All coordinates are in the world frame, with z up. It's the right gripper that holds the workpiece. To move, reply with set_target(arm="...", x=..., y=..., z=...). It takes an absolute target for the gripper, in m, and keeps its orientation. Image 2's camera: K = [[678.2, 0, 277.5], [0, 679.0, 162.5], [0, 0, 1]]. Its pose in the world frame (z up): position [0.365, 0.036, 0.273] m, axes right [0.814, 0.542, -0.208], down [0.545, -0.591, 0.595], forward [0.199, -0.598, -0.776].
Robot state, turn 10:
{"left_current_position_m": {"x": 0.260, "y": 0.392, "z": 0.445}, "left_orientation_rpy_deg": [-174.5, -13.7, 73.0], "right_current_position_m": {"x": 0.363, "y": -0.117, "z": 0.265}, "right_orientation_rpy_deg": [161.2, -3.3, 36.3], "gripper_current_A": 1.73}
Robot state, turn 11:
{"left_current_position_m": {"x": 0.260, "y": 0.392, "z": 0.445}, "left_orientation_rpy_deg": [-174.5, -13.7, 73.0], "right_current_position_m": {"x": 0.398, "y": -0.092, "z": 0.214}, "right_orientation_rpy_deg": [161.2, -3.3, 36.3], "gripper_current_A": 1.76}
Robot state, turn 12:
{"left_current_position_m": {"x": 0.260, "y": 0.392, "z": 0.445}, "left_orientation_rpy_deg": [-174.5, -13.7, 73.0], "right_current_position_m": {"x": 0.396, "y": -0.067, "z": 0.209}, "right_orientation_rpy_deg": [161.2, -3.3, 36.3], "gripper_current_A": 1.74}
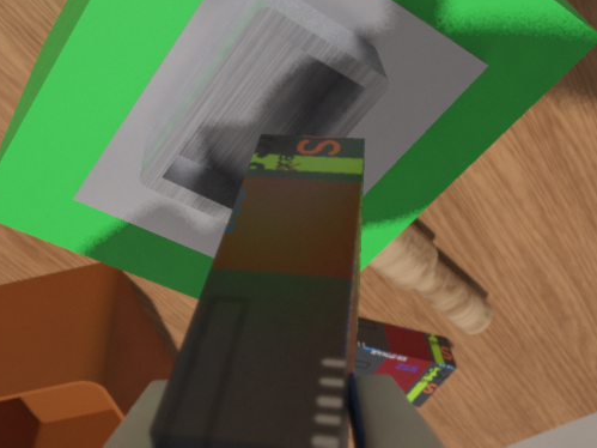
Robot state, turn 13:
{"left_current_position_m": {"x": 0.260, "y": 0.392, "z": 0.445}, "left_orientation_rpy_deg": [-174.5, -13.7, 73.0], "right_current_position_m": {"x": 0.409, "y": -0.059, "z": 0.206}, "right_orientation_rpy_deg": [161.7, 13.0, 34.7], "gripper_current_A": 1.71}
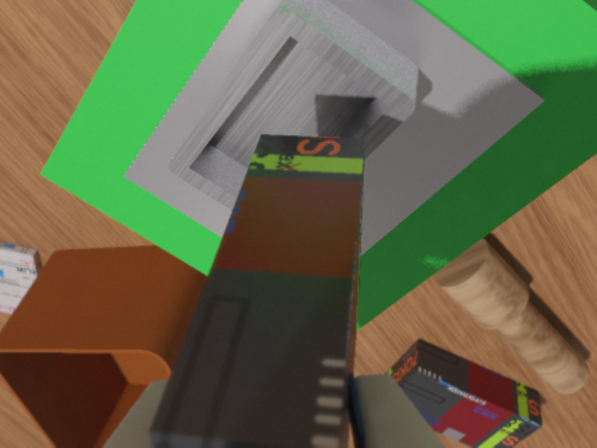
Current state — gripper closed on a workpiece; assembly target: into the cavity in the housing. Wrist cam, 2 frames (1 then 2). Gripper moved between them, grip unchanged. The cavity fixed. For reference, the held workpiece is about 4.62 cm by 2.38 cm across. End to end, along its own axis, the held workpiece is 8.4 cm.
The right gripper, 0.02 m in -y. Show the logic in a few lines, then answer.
Now at {"x": 0.409, "y": -0.059, "z": 0.206}
Move by {"x": 0.000, "y": -0.020, "z": 0.000}
x: 0.409 + 0.000 = 0.409
y: -0.059 - 0.020 = -0.079
z: 0.206 + 0.000 = 0.206
=> set_target(arm="right", x=0.409, y=-0.079, z=0.206)
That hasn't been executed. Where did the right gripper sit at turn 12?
{"x": 0.396, "y": -0.067, "z": 0.209}
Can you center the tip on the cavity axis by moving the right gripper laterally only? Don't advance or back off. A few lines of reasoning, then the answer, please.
Now at {"x": 0.409, "y": -0.059, "z": 0.206}
Move by {"x": -0.015, "y": 0.000, "z": 0.000}
x: 0.409 - 0.015 = 0.394
y: -0.059 + 0.000 = -0.059
z: 0.206 + 0.000 = 0.206
=> set_target(arm="right", x=0.394, y=-0.059, z=0.206)
